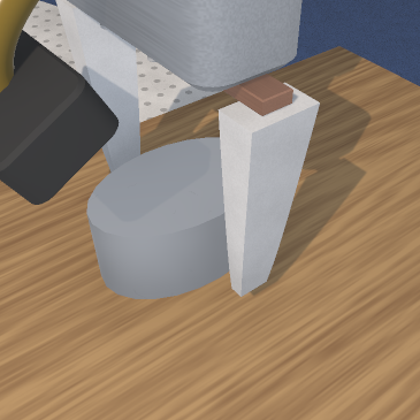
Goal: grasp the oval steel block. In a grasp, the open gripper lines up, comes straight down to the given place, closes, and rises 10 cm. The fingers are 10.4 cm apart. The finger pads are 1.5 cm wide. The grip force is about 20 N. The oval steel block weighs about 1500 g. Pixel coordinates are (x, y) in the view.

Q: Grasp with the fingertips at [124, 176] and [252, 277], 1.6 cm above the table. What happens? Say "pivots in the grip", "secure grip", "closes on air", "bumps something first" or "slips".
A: secure grip
